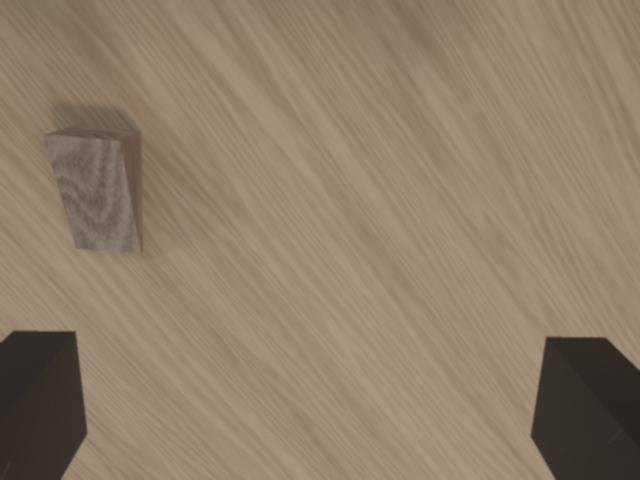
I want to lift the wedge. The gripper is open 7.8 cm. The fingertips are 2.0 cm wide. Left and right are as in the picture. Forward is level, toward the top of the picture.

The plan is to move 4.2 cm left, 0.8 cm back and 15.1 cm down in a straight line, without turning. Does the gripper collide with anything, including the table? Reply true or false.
true
